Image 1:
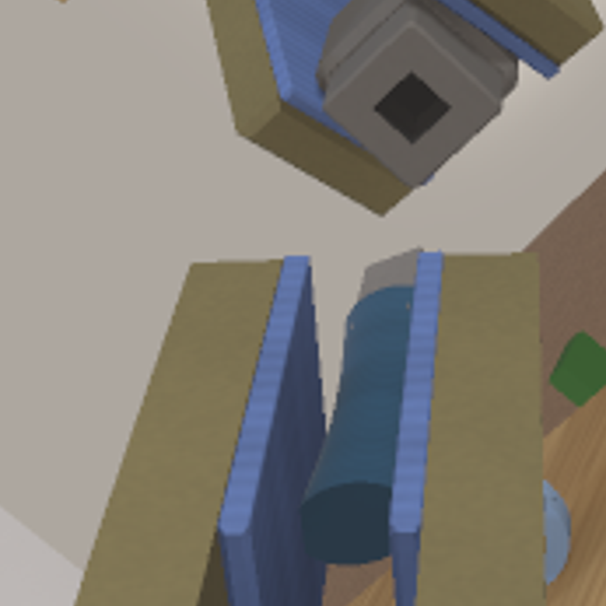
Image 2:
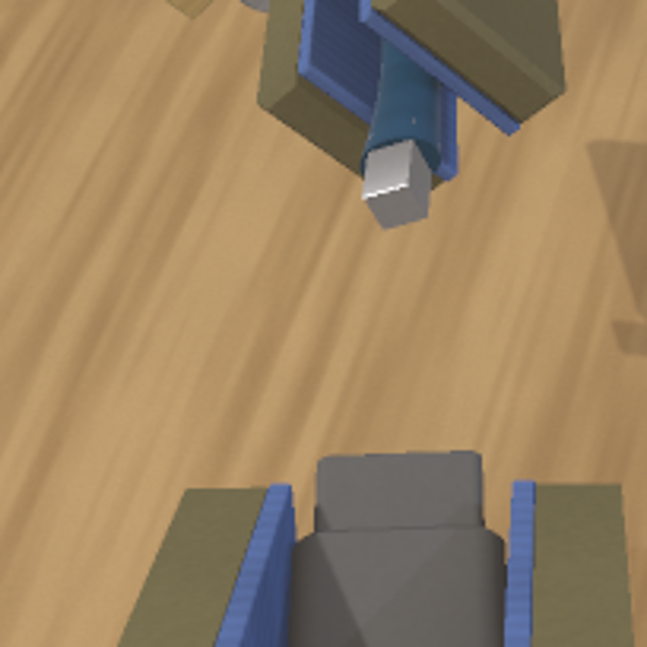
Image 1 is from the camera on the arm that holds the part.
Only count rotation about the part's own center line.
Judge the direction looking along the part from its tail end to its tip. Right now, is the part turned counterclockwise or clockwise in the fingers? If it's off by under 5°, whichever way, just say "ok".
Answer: counterclockwise
